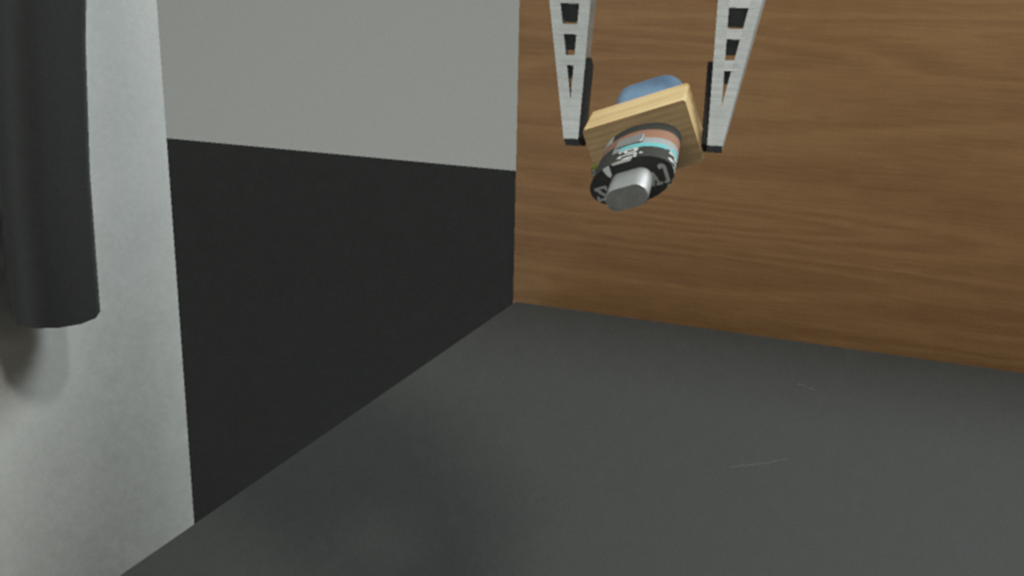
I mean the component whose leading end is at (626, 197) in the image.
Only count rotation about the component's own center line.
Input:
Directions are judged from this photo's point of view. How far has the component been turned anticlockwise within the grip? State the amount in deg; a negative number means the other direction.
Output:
20
